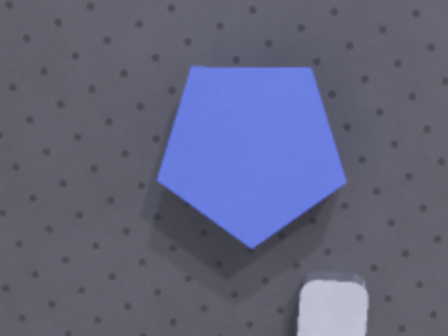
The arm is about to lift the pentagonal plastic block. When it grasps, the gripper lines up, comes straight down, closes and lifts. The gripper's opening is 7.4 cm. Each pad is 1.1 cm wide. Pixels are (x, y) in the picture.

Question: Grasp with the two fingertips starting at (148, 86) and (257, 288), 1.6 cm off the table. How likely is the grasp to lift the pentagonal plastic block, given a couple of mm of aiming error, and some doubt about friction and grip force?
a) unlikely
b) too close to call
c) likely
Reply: a
